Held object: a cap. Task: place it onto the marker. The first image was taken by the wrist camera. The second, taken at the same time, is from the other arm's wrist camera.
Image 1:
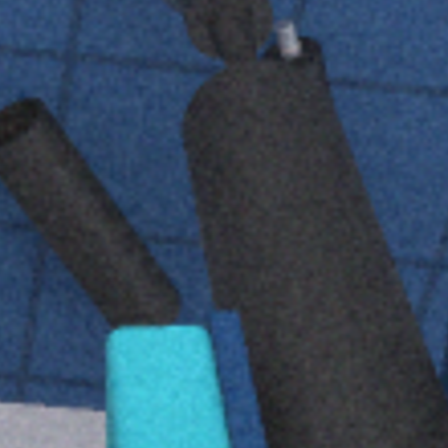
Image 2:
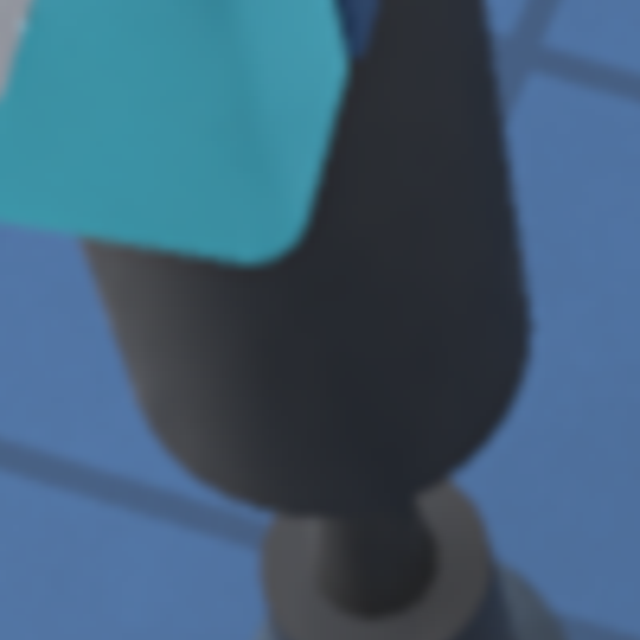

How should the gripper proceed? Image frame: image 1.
It's lined up and straight, so push it straight on.
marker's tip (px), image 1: (241, 64)
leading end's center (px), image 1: (257, 124)
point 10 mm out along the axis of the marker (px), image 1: (255, 111)
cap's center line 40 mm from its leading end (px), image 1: (335, 397)
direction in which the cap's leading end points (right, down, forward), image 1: [0.01, -0.48, 0.87]
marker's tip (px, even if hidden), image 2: (350, 464)
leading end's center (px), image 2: (330, 338)
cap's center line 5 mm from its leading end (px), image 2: (316, 278)
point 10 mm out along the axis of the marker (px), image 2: (323, 357)
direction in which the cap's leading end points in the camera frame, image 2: [0.02, 0.41, 0.91]
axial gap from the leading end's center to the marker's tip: 12 mm
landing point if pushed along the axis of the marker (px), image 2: (362, 466)
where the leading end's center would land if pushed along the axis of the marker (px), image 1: (241, 68)
